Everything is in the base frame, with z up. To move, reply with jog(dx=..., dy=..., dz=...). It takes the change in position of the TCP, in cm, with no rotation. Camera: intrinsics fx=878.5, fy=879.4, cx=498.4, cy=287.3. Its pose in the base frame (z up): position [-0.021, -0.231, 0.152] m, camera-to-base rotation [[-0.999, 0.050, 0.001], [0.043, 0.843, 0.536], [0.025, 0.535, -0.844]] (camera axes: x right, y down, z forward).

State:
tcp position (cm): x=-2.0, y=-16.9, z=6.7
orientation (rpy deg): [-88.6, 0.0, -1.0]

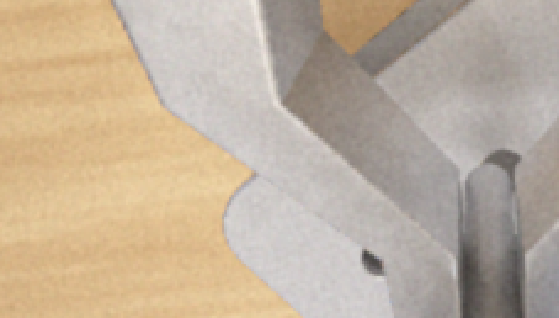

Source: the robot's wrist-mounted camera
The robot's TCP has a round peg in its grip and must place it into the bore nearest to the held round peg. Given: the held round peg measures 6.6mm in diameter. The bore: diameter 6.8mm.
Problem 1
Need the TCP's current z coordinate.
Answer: 6.7
